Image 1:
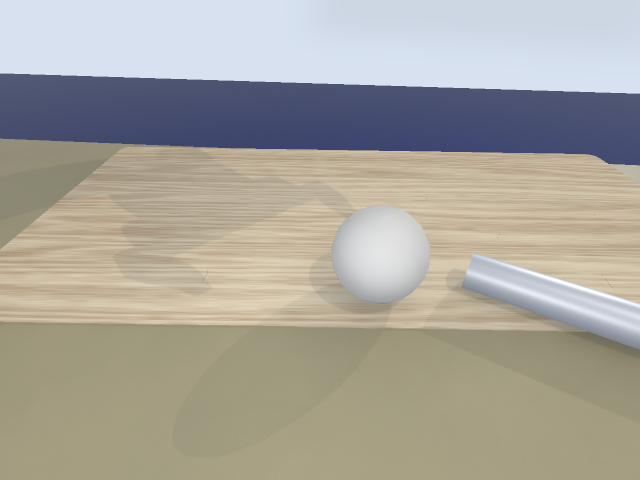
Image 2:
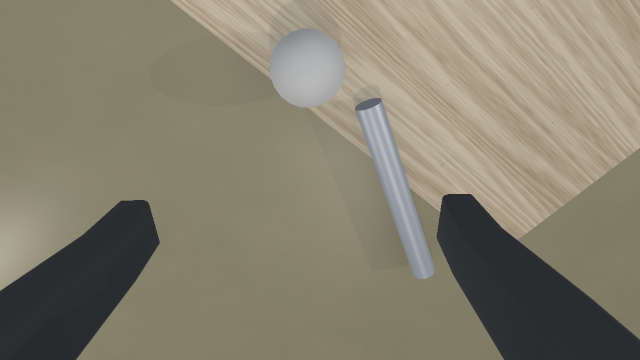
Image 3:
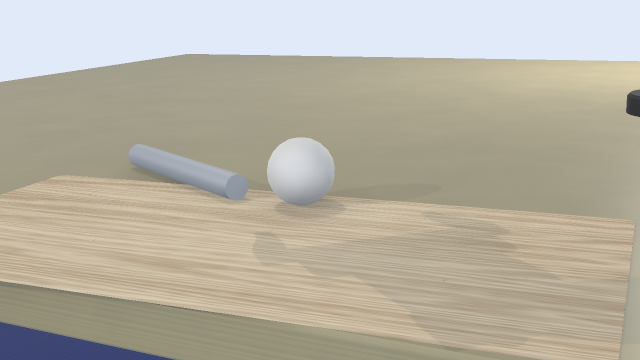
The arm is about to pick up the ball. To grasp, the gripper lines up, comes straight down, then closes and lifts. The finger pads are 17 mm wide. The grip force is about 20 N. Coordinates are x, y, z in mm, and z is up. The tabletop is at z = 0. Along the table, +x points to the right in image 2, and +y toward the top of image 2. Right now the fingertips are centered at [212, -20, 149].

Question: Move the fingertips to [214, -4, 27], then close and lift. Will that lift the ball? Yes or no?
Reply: Yes

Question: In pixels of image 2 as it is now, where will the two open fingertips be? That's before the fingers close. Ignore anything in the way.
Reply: [236, 80] and [388, 76]

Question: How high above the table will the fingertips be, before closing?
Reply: 27 mm
